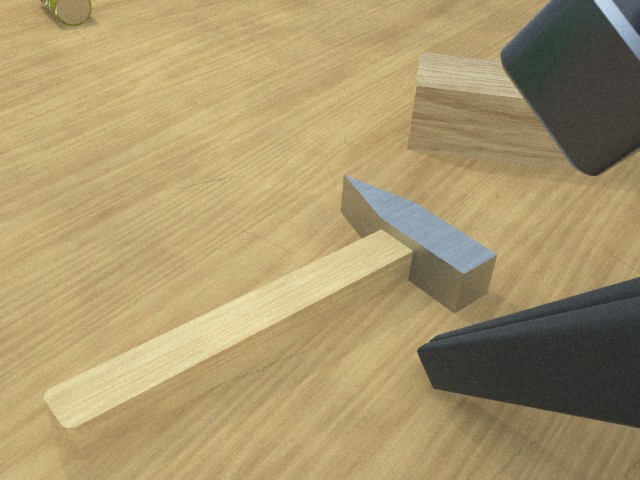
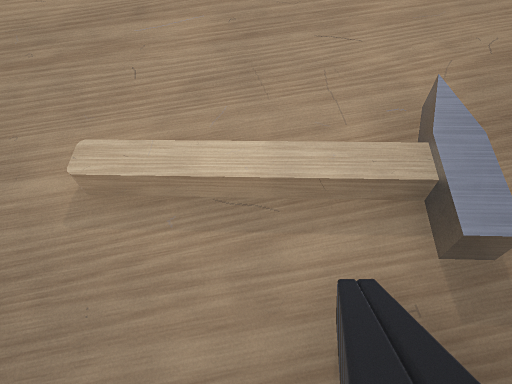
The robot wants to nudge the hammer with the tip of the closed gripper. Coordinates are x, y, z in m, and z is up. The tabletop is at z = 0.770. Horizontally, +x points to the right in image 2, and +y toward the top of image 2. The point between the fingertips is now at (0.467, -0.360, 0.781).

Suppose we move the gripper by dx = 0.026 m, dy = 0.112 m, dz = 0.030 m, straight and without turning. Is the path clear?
Yes.

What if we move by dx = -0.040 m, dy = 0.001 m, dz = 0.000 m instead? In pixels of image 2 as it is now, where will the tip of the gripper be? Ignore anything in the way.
(233, 296)
